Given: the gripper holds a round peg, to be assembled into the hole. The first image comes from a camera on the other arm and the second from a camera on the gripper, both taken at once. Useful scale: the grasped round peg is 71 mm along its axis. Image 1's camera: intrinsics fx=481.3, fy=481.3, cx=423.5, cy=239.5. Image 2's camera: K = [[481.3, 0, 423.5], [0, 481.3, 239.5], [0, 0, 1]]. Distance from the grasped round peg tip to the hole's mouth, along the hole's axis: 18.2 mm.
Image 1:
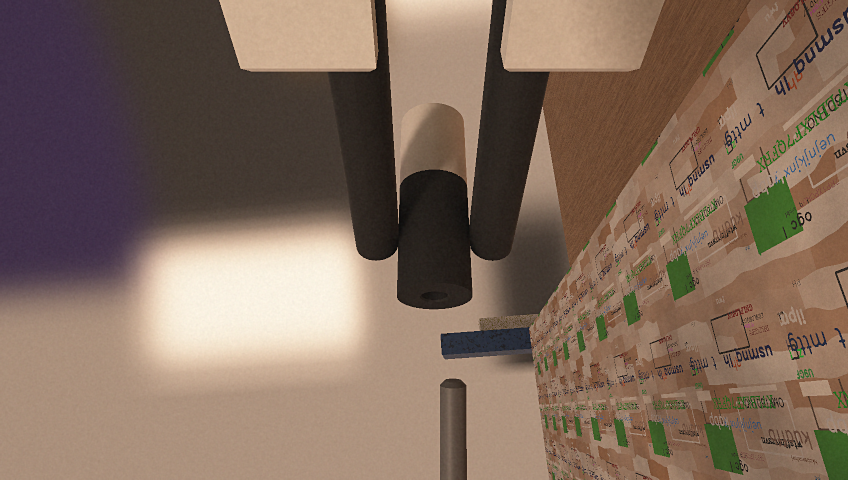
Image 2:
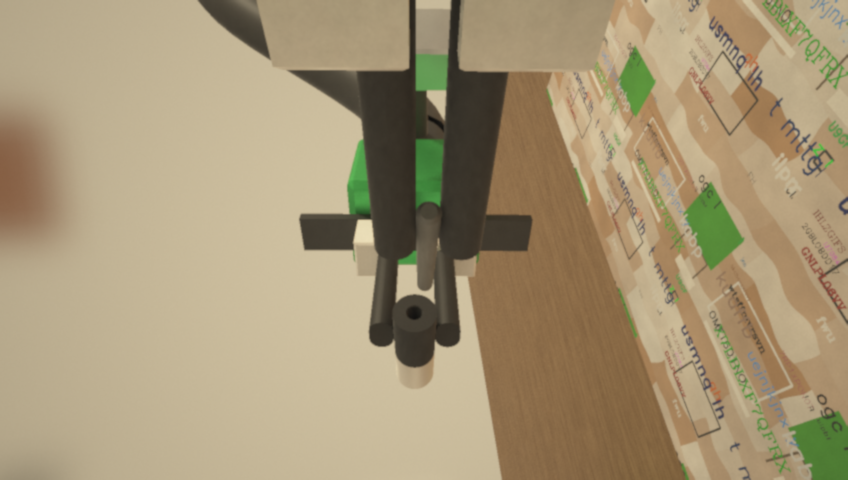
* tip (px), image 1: [453, 380]
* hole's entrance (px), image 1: [434, 296]
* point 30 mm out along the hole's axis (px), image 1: [436, 442]
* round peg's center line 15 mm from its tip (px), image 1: [453, 455]
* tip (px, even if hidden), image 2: [424, 284]
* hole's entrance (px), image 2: [414, 312]
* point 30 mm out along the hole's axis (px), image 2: [414, 263]
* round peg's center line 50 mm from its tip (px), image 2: [427, 241]
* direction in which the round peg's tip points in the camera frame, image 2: [-0.01, 0.30, 0.95]
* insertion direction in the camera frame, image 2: [-0.01, 0.66, 0.75]
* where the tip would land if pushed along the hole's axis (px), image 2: [424, 312]
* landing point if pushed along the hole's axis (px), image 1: [450, 296]

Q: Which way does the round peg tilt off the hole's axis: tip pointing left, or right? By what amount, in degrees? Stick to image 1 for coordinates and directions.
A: right, 1 deg

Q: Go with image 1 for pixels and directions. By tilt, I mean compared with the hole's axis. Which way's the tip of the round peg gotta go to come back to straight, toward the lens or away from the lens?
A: Away

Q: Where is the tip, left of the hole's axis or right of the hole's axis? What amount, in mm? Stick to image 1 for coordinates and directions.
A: right, 3.6 mm
